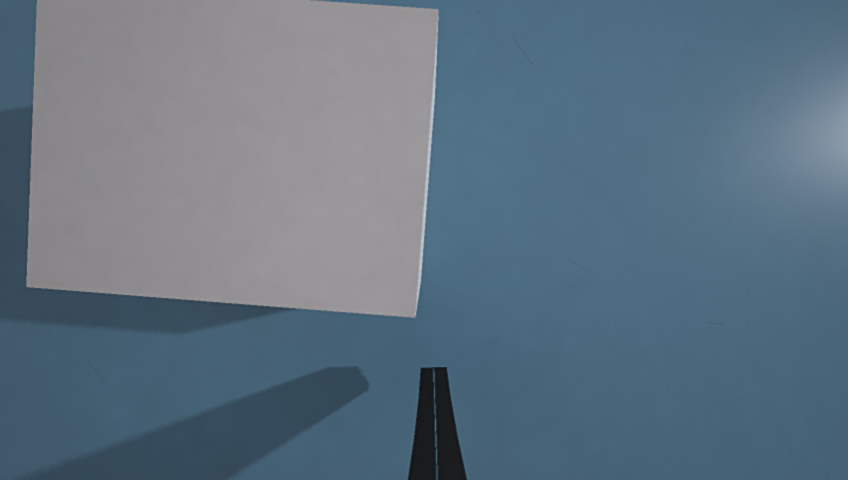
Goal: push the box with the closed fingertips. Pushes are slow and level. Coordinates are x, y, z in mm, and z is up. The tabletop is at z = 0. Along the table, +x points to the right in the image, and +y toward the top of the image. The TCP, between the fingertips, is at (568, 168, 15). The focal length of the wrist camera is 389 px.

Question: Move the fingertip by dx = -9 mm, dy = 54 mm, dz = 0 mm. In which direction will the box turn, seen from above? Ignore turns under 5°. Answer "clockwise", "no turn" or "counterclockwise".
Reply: counterclockwise
